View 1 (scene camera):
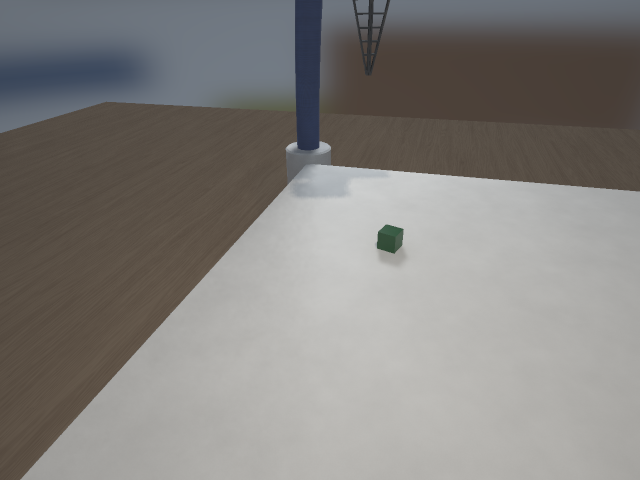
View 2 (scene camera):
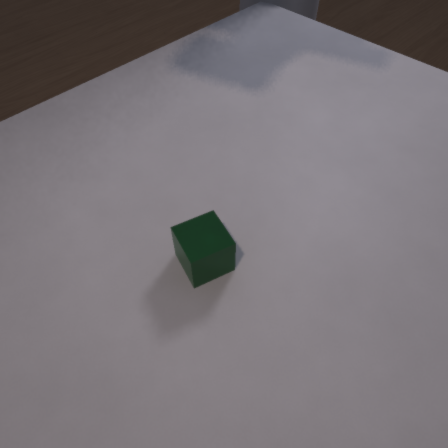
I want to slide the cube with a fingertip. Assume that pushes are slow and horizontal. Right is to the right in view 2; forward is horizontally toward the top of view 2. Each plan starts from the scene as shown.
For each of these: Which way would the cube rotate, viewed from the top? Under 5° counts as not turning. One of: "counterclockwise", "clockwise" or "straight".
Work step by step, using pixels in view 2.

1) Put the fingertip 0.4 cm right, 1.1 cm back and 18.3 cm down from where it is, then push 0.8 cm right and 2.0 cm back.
Center of mass: (203, 249)
Path: (183, 201) to (197, 230)
The line of the push goes through the center of mass.
That leaves almost no lever to turn it.
Answer: straight

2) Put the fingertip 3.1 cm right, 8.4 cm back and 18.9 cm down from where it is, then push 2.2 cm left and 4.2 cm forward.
Center of mass: (203, 249)
Path: (234, 332) to (189, 253)
Looking along the push, its line passes 0.7 cm left of the center of mass.
Pushing on the left turns it clockwise.
Answer: clockwise

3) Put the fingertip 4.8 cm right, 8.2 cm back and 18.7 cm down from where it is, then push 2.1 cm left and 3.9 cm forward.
Center of mass: (203, 249)
Path: (274, 328) to (227, 254)
Looking along the push, its line passes 0.9 cm right of the center of mass.
Pushing on the right turns it counterclockwise.
Answer: counterclockwise

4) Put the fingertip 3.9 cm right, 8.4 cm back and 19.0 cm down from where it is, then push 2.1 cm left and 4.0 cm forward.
Center of mass: (203, 249)
Path: (254, 335) to (209, 259)
The line of the push goes through the center of mass.
That leaves almost no lever to turn it.
Answer: straight

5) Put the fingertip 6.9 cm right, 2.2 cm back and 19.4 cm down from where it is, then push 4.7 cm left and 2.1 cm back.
Center of mass: (203, 249)
Path: (303, 227) to (216, 260)
Looking along the push, its line passes 0.6 cm left of the center of mass.
Pushing on the left turns it clockwise.
Answer: clockwise
